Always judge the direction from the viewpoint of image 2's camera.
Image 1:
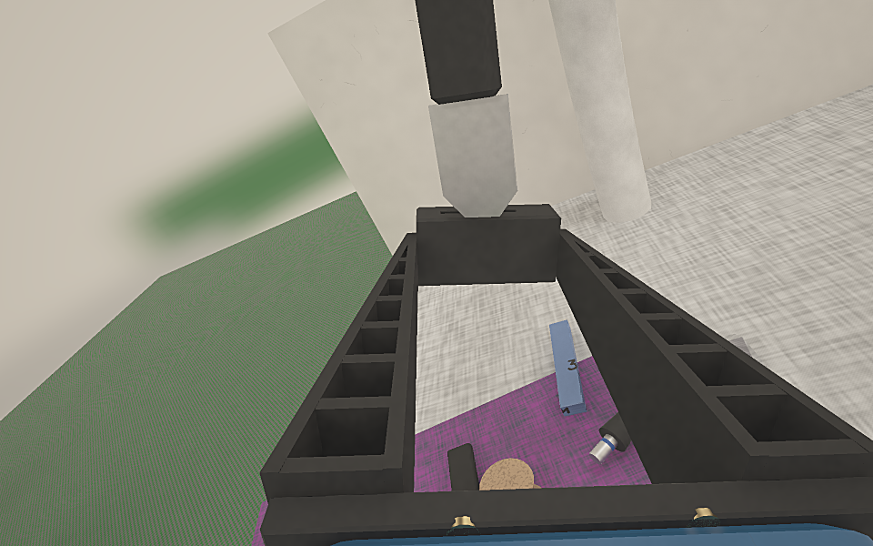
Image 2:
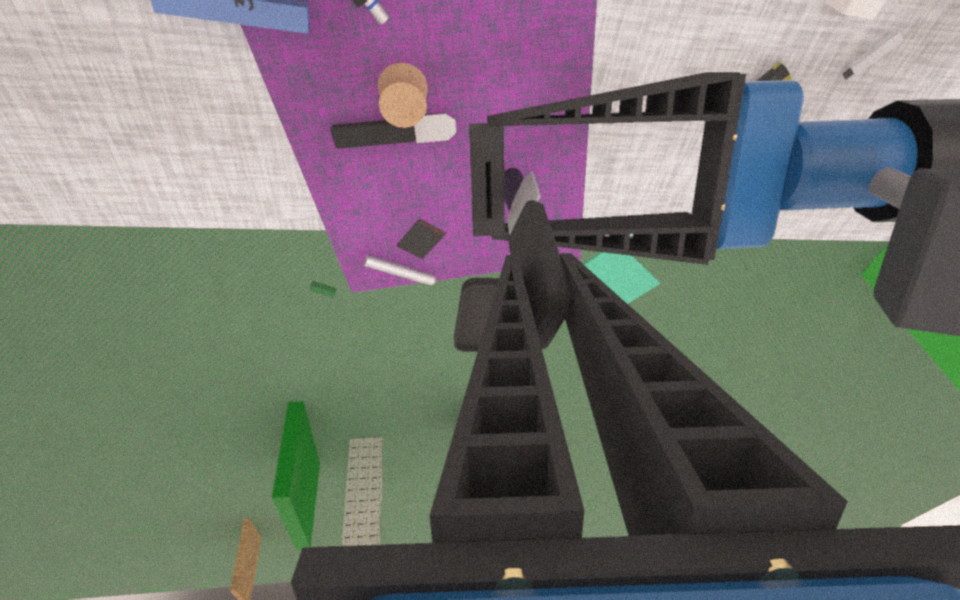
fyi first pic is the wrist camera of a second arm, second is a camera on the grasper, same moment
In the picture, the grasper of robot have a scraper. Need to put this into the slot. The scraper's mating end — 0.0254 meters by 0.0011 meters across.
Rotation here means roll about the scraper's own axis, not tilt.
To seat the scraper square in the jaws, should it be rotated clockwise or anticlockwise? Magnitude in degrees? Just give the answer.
anticlockwise, 24°
